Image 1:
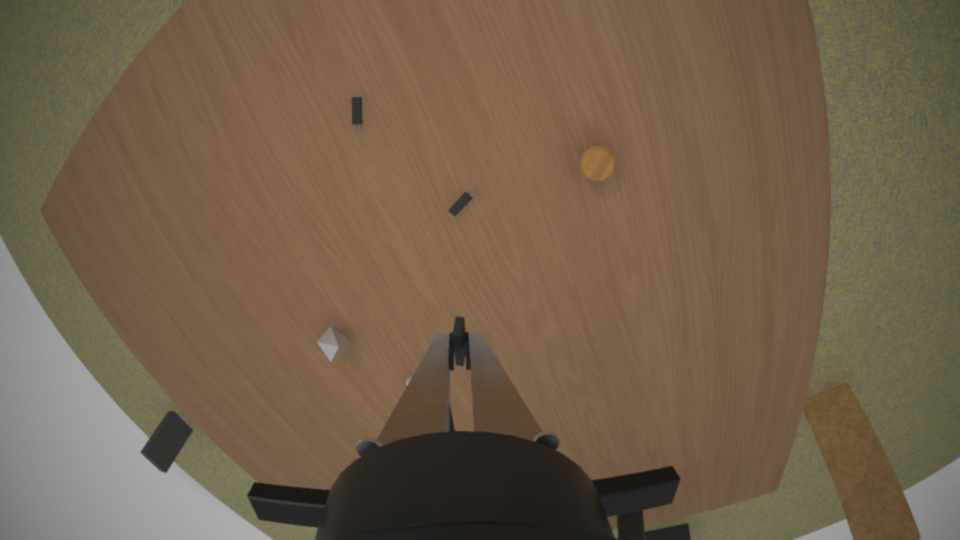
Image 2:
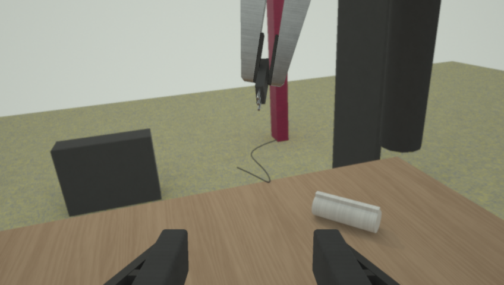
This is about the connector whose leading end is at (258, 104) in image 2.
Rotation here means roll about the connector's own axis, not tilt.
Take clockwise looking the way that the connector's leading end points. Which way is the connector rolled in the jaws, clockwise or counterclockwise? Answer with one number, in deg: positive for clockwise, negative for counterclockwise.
11
